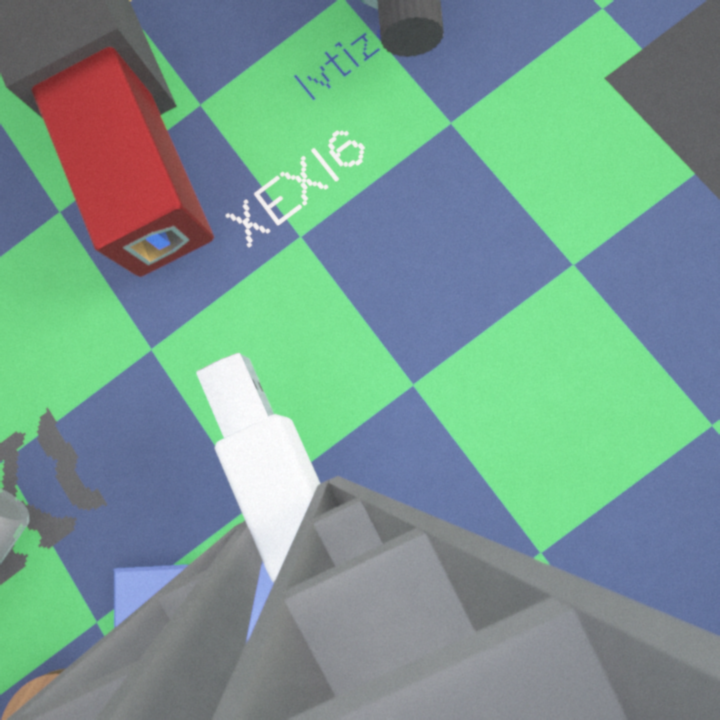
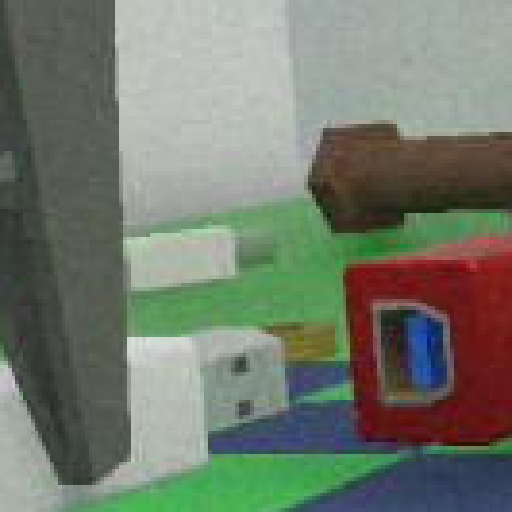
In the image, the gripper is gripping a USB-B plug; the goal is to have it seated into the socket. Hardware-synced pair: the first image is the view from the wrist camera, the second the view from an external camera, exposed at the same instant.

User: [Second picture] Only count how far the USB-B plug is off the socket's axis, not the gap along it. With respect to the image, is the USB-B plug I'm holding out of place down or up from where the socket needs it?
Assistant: up
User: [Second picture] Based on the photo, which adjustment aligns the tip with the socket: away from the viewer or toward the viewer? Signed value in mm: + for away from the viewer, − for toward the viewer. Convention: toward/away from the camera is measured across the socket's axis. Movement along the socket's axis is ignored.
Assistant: +3.2
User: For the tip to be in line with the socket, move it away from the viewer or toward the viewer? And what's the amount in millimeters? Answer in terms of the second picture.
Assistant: 3.2 mm away
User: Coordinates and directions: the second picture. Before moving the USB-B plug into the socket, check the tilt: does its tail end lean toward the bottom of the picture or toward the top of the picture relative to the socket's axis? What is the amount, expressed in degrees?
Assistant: 1° down
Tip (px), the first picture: (224, 364)
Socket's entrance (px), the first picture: (158, 244)
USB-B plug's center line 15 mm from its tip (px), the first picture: (260, 447)
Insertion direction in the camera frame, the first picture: [-0.42, -0.88, 0.21]
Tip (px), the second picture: (254, 373)
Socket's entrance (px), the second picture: (413, 353)
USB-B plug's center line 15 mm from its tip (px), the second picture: (130, 408)
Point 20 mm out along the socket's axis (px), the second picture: (274, 388)
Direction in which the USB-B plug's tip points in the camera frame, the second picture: [0.61, -0.02, 0.79]
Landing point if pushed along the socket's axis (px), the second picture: (435, 329)
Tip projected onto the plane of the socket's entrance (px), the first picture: (168, 233)
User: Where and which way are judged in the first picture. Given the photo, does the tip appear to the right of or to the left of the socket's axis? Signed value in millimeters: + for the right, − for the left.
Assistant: +2.2
